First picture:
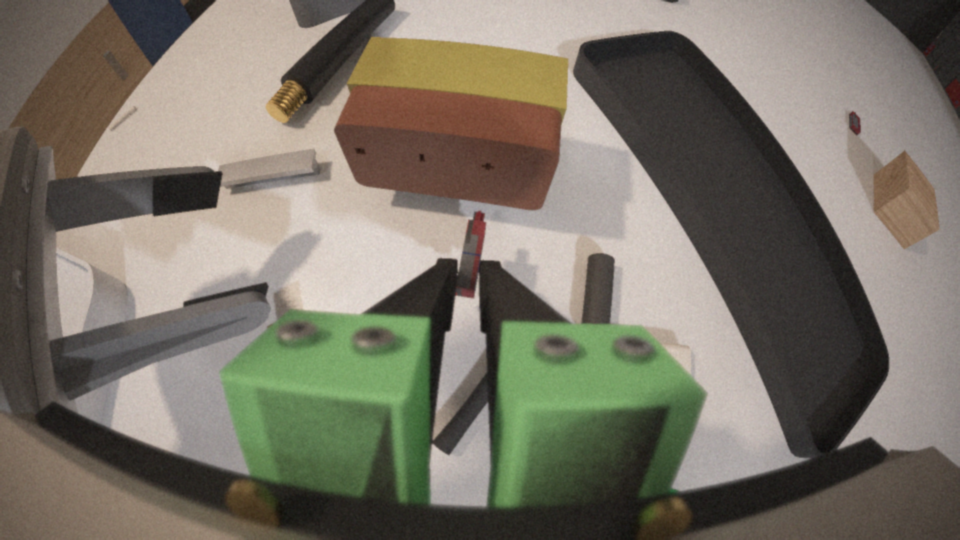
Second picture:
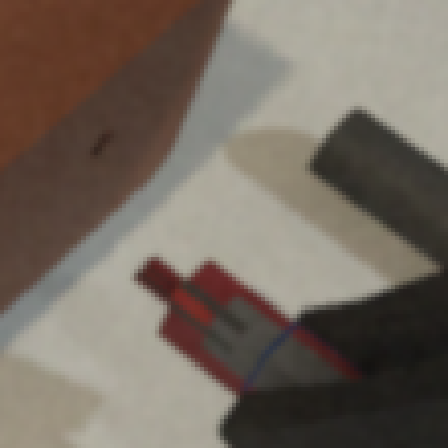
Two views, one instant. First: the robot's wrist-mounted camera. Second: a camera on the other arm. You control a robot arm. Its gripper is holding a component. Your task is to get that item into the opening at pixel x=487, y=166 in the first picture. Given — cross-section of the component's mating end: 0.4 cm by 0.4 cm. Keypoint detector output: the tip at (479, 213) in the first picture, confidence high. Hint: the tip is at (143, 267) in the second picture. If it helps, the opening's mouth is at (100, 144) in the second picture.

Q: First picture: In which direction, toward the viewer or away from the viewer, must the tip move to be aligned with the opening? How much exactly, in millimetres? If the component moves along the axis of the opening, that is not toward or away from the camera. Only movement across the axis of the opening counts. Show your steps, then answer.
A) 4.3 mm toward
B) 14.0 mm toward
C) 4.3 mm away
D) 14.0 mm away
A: The first picture: tip at (479, 213), opening at (487, 166)
The second picture: tip at (143, 267), opening at (100, 144)
Let g be the gap along the axis, d the offset away from the first picture's camera, and s the offset to the right in the first picture
s ≈ 0.0 mm
In the first picture it looks 16.8 mm out along the axis: 0.82 g + 0.57 d = 16.8
In the second picture it looks 8.8 mm across the axis (down is positive): 0.63 d - 0.77 s = 8.8
Solving: g = 10.8 mm, d = 14.0 mm
Answer: B
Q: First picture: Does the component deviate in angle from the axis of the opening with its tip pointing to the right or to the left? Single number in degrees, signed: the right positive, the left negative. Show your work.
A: Tip at (479, 213)
30 mm back along its center line: (465, 292)
If it were straight, that would be at (465, 292)
The difference has a component of 0.1 px to the left
At about 3.03 px/mm, that's 0.1 / 3.03 = 0.0 mm
Its rear end leans asin(0.0 / 30) = 0° that way
Answer: 0
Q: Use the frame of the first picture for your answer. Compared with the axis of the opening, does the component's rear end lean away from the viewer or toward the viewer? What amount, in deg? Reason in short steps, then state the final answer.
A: Tip at (479, 213)
30 mm back along its center line: (465, 292)
If it were straight, that would be at (465, 292)
The difference has a component of 0.0 px away from the viewer
At about 0.83 px/mm, that's 0.0 / 0.83 = 0.0 mm
Its rear end leans asin(0.0 / 30) = 0° that way
Answer: 0°
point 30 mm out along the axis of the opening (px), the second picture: (316, 302)
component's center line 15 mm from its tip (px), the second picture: (245, 344)
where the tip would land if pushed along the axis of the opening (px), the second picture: (74, 214)
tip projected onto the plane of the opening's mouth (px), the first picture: (484, 187)
